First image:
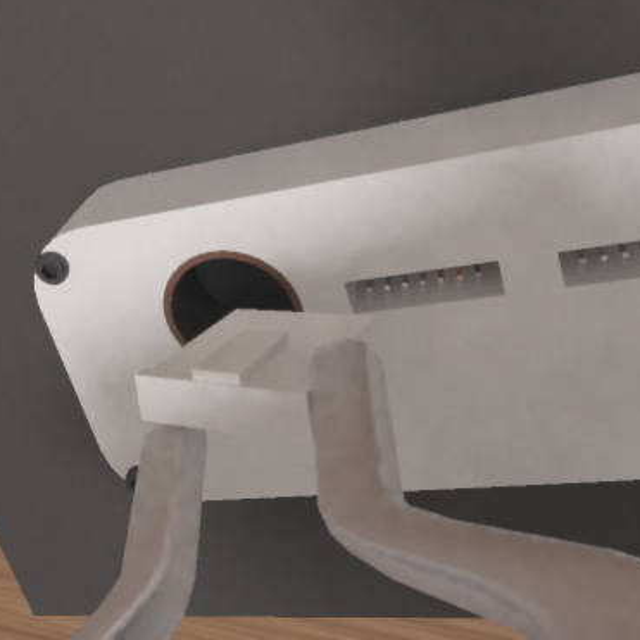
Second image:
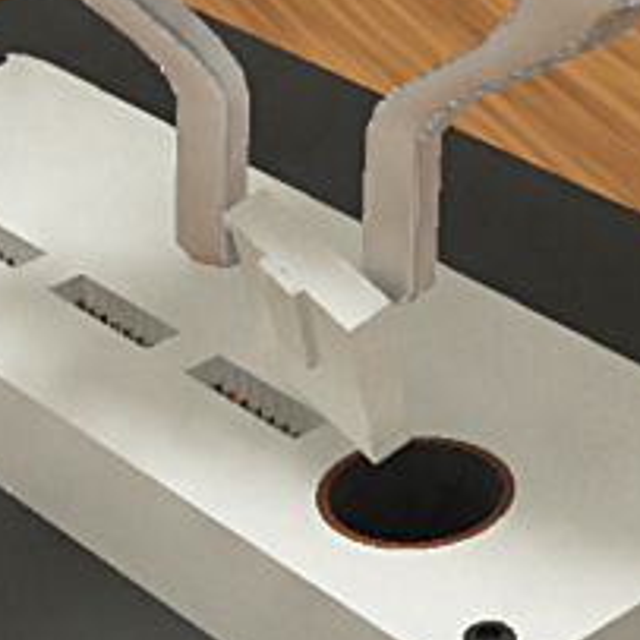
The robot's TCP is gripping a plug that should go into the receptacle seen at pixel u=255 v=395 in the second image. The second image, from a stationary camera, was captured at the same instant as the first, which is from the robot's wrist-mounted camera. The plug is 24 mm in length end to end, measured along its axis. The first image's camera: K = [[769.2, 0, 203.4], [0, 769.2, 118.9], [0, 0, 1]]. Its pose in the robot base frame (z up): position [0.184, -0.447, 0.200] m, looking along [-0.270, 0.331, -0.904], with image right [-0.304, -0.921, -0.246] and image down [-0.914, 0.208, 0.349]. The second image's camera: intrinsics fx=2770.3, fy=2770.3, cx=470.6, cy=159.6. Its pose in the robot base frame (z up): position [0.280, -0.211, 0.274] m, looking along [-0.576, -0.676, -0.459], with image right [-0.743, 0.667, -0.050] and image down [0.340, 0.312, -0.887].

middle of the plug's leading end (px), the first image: [305, 329]
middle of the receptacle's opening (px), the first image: [422, 288]
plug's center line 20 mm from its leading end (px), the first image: [235, 392]
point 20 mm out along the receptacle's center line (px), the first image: [425, 384]
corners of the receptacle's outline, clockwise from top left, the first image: [343, 282], [498, 260], [506, 295], [353, 314]
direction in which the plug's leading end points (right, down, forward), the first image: [0.51, -0.13, 0.85]
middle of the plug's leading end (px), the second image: [336, 398]
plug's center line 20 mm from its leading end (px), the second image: [310, 281]
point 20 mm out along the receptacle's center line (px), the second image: [239, 243]
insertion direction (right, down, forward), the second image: [0.05, 0.89, 0.46]
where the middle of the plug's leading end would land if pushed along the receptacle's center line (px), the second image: [340, 449]
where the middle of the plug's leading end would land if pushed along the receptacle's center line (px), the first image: [311, 301]

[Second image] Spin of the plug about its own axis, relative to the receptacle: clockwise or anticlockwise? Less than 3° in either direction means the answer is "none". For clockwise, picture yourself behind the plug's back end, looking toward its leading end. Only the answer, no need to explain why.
clockwise

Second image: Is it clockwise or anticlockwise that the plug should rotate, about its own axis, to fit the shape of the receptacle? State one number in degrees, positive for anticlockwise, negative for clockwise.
3.9

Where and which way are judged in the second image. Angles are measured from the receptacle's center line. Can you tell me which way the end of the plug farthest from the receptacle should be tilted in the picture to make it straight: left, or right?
Right

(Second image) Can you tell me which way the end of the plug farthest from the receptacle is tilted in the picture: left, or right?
Left

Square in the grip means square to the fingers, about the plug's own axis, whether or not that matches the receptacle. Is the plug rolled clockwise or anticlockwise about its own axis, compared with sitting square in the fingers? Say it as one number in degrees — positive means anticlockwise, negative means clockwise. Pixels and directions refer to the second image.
-23.9

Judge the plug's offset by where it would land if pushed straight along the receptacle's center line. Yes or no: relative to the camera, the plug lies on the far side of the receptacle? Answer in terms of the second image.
No

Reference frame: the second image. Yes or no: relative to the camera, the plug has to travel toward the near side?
No

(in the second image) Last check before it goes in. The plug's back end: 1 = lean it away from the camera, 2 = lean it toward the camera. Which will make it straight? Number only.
1

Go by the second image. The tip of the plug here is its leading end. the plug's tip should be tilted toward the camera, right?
yes

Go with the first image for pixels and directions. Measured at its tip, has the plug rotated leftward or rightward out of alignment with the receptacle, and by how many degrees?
Rightward, 17.0°

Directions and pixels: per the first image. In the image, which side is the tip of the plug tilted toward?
Right
